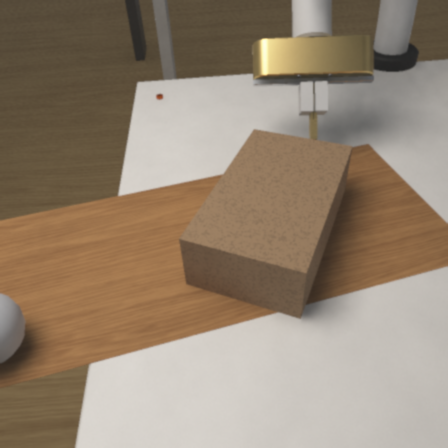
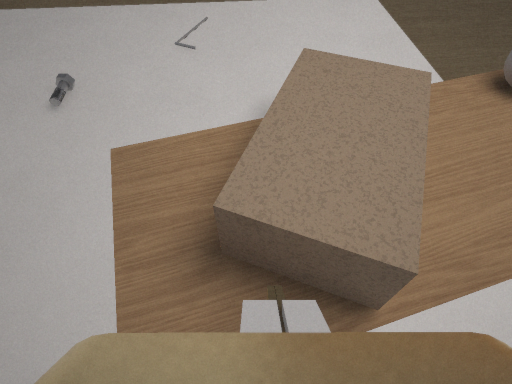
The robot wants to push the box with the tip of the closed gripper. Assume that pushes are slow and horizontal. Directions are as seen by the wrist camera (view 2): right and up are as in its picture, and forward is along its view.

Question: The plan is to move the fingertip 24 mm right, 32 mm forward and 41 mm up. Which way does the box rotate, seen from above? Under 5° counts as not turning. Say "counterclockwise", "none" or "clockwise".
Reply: none
